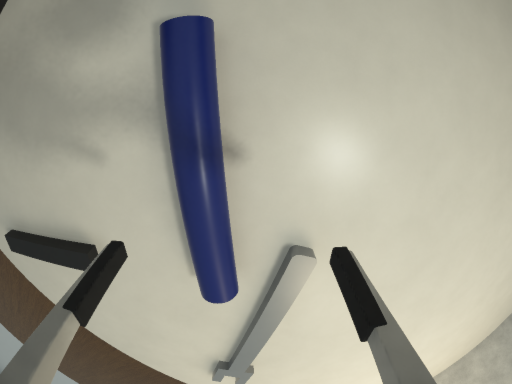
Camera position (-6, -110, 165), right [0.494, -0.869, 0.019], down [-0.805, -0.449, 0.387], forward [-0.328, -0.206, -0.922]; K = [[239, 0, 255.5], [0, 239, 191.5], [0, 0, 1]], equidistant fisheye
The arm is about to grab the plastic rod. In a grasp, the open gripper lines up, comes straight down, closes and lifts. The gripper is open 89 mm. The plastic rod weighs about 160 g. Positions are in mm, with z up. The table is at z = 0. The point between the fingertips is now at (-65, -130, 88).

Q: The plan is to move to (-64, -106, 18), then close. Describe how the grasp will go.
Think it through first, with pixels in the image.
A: Open fingertips: (141, 173) and (270, 173)
Their height above the table: 18 mm
Way in: clear.
The fingers overlap it by 15 mm from their tips.
Width at the pads: 33 mm
Once gripped, the pads press on it about 5° from head-on.
Weight: about 160 g
Center of mass: (200, 179), 6 mm horizontally from the middle of where it's gripped
The pads can hold that.
Answer: It's held firmly, and lifts cleanly.
